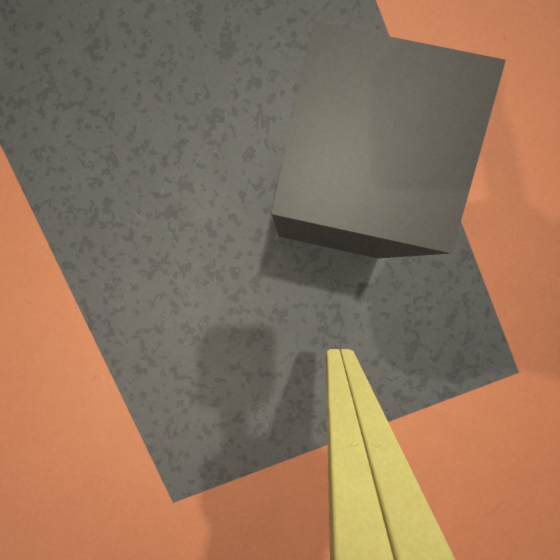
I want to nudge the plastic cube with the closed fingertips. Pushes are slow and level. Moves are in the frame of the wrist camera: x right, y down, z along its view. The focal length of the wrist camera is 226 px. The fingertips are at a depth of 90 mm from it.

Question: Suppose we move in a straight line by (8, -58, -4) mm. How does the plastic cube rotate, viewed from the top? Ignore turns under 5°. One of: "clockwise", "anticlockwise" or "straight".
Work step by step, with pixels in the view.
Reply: The push goes from (338, 353) to (361, 204).
In the view, it goes mostly up.
The center of mass is at (355, 176). Projected to the push's height, it's at (369, 159).
The push's line passes through the center of mass.
Pushing up, through the center of mass, slides it with almost no turn.
Answer: straight

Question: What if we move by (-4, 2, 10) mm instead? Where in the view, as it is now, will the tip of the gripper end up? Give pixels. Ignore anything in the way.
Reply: (324, 350)

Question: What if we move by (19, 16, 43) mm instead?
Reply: (351, 357)
